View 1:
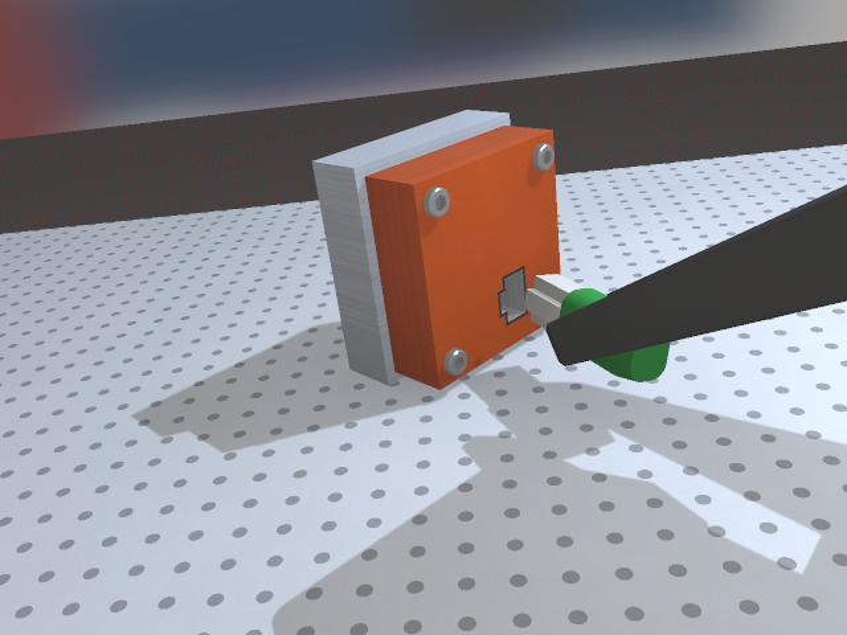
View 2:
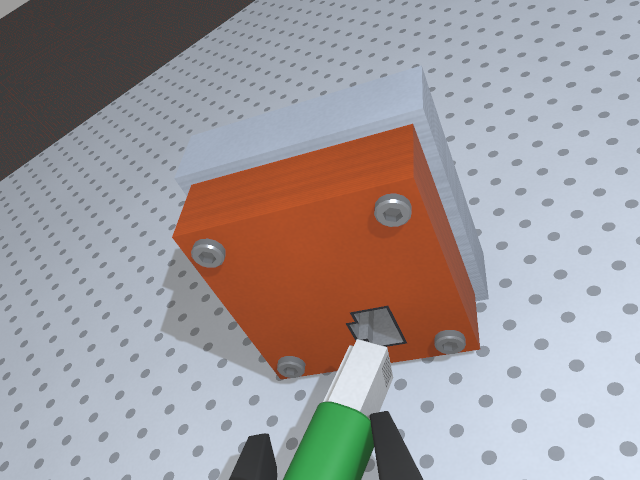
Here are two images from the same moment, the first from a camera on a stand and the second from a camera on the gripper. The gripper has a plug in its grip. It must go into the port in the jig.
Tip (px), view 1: (543,296)
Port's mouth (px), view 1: (515,295)
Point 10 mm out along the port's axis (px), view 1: (546,304)
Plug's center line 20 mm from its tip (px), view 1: (591,323)
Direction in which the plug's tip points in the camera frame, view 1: [-0.42, -0.32, 0.85]
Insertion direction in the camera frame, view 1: [-0.70, -0.23, 0.68]
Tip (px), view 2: (375,357)
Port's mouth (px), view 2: (379,328)
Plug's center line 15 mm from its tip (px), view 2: (348,421)
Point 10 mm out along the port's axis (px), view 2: (377,366)
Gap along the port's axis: 9.1 mm
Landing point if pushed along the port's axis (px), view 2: (377,323)
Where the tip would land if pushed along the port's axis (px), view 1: (515,289)

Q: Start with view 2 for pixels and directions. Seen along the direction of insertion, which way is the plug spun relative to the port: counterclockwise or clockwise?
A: It's spun clockwise.

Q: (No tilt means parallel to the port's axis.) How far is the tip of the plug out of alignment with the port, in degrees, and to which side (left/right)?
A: 19 degrees, right

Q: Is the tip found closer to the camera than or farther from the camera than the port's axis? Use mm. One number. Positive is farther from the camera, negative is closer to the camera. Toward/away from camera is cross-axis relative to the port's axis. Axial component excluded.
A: -1.7

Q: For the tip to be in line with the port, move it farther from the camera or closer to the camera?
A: Farther

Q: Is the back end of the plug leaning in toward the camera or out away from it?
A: away

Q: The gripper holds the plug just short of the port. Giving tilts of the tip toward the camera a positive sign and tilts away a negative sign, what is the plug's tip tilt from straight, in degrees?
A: +6°

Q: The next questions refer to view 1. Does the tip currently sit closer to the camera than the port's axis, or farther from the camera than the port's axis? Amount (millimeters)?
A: 0.7 mm closer

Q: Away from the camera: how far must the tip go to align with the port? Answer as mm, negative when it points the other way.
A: +0.7
